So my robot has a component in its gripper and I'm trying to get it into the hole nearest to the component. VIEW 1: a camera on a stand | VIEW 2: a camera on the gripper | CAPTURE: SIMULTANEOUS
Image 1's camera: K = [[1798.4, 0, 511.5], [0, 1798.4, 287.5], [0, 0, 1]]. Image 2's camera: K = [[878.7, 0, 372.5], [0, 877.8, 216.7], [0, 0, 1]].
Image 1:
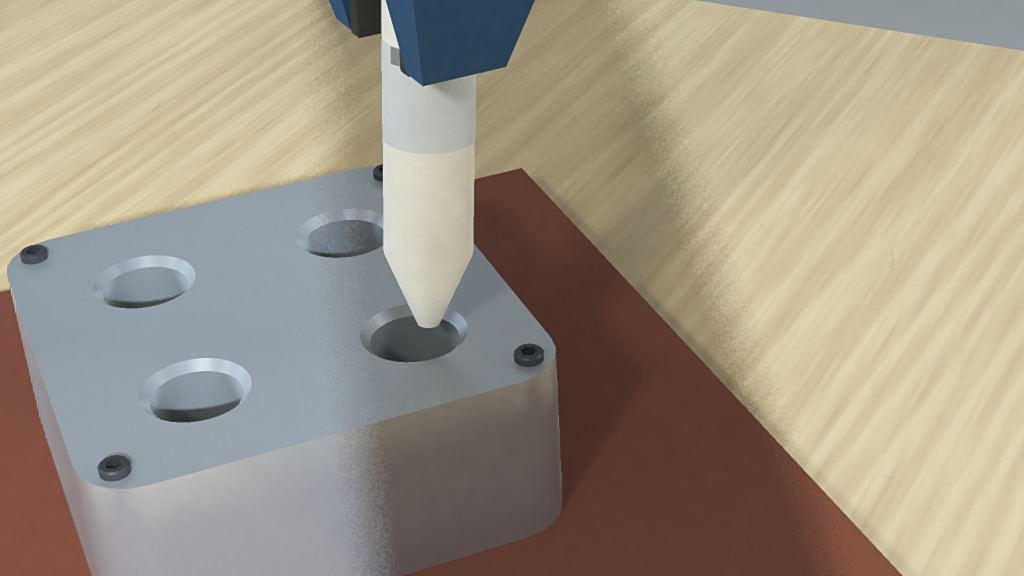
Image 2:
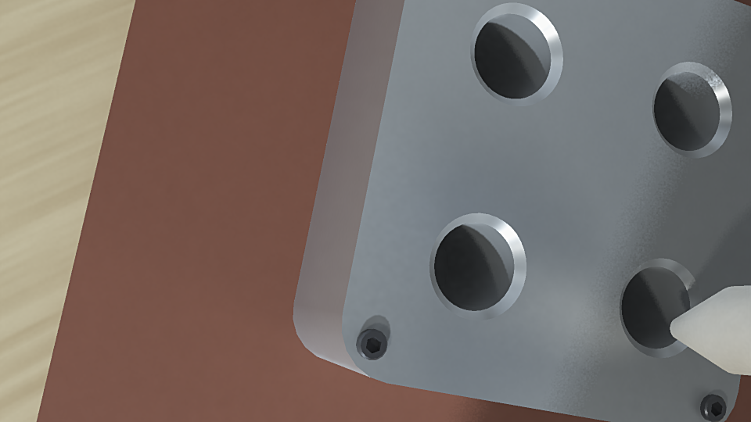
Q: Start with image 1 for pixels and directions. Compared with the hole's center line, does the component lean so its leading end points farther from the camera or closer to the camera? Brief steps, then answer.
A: Leading end at (428, 323)
30 mm back along its center line: (428, 148)
If it were straight, that would be at (413, 157)
The difference has a component of 9.3 px farther from the camera
At about 2.98 px/mm, that's 9.3 / 2.98 = 3.1 mm
Its tail end leans asin(3.1 / 30) = 6° that way, so its leading end points closer to the camera
Answer: Closer

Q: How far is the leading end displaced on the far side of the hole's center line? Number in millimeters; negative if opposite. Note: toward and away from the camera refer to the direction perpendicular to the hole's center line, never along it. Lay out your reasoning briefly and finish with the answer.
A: Image 1: leading end at (428, 323), hole at (414, 332)
Image 2: leading end at (677, 328), hole at (661, 308)
Let g be the gap along the axis, d the offset away from image 1's camera, and s the offset to the right in image 1
s ≈ 2.4 mm
In image 1 it looks 1.2 mm out along the axis: 0.84 g + 0.54 d = 1.2
In image 2 it looks 3.3 mm across the axis (down is positive): -0.91 d + 0.41 s = 3.3
Solving: g = 3.1 mm, d = -2.5 mm
Answer: -2.5

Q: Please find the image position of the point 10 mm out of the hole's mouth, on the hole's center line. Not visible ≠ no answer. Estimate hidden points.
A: (409, 279)

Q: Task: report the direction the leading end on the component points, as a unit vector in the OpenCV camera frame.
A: [-0.02, 0.90, 0.43]

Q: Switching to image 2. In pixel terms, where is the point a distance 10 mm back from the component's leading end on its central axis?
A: (723, 329)

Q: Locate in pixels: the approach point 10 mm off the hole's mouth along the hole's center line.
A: (700, 311)

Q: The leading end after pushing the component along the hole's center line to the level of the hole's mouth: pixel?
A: (666, 327)

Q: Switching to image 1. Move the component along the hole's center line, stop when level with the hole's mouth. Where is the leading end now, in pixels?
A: (429, 339)

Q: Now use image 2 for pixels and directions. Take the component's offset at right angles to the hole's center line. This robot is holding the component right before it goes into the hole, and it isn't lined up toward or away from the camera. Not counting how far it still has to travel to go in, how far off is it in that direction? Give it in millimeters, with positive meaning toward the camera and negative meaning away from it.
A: -1.2 mm

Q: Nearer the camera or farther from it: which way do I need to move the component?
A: Nearer the camera.
